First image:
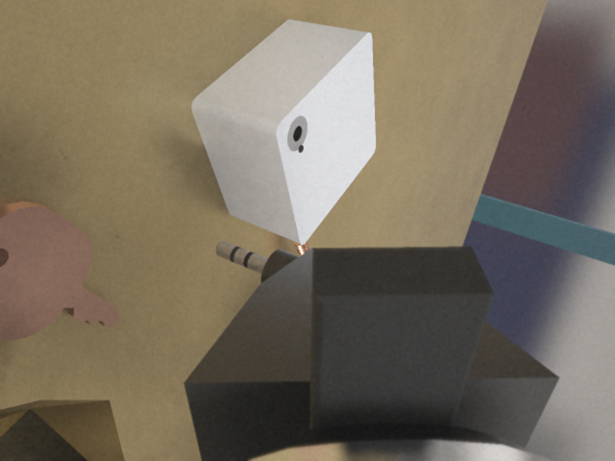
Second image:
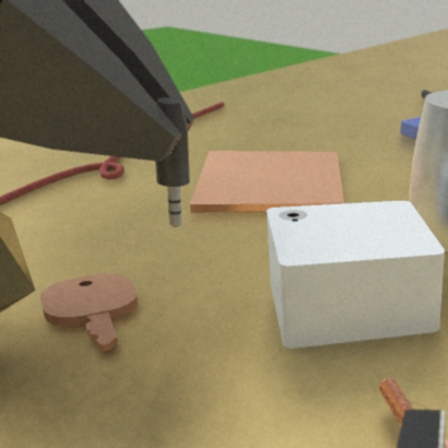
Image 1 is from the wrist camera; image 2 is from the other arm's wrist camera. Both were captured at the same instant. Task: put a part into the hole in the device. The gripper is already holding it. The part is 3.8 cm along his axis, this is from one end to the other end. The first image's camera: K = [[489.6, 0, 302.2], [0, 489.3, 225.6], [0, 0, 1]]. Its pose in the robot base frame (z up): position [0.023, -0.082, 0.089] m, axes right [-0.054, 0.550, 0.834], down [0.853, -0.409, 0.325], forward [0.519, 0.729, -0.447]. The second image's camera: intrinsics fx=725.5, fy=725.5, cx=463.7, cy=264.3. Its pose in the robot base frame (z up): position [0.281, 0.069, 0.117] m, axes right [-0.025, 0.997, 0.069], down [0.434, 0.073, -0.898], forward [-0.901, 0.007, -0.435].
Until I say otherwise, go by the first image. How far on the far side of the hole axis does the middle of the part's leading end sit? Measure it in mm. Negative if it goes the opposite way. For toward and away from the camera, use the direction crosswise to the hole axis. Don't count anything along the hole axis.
-16.8
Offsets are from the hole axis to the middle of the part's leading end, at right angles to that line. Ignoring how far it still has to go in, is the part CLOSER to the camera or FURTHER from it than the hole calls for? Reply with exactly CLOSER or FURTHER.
CLOSER
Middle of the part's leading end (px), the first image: (219, 247)
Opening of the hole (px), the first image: (297, 133)
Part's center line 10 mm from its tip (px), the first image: (257, 263)
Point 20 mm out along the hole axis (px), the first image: (369, 154)
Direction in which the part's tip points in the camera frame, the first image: [-0.86, -0.31, 0.40]
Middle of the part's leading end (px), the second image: (175, 225)
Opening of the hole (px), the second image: (293, 215)
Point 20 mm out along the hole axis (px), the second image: (291, 154)
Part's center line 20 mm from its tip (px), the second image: (172, 161)
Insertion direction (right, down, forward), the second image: [-0.07, 0.90, 0.43]
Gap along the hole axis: 1.1 mm
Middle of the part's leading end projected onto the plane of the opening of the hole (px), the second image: (176, 228)
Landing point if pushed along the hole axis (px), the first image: (215, 246)
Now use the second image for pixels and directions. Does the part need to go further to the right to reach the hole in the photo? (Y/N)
Y
